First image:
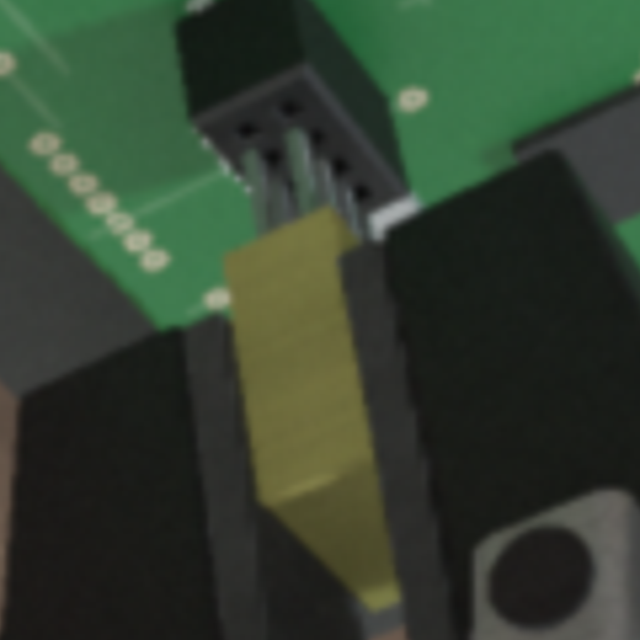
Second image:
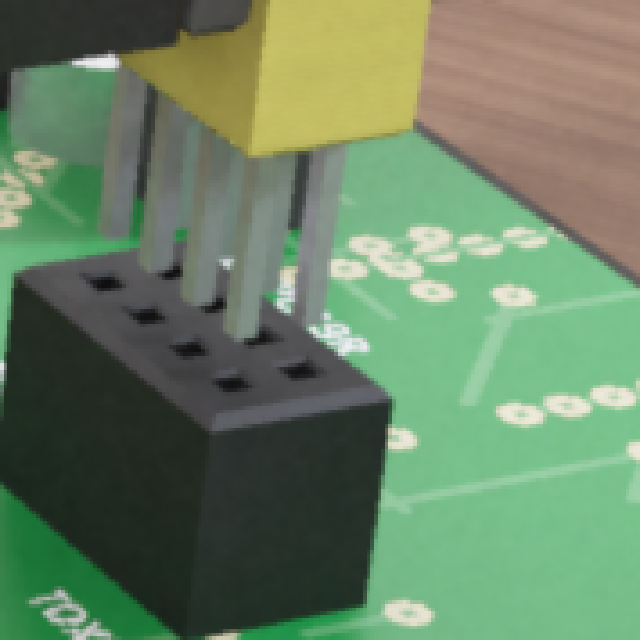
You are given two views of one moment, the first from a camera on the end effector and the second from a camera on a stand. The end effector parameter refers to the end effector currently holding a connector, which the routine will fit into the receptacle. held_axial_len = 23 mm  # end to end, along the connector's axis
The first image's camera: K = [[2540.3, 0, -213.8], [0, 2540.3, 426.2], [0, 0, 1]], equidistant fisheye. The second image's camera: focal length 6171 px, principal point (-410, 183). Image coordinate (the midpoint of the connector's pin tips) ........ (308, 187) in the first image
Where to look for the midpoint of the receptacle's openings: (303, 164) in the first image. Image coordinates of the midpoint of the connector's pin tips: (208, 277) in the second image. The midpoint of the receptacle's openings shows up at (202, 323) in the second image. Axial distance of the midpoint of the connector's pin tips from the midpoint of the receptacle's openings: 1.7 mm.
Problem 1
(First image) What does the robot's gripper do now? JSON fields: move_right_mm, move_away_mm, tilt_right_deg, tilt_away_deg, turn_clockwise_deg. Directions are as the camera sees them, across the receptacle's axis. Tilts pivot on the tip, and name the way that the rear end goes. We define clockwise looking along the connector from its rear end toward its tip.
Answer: {"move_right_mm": 0.0, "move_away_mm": 0.0, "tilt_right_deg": 0, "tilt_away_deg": 0, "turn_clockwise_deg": 0}

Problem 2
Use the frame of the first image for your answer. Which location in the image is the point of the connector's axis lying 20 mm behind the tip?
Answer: (367, 495)

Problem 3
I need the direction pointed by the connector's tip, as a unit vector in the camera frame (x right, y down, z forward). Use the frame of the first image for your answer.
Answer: [-0.01, -0.78, 0.63]

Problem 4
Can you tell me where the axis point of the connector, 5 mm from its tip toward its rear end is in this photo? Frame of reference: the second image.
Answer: (226, 136)

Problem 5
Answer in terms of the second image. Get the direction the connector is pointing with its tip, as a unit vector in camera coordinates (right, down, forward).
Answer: [-0.07, 0.90, 0.42]

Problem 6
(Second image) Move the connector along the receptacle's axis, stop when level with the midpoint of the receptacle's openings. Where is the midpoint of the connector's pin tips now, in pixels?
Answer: (202, 323)

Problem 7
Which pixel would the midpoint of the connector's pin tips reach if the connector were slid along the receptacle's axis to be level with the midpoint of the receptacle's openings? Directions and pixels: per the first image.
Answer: (304, 164)
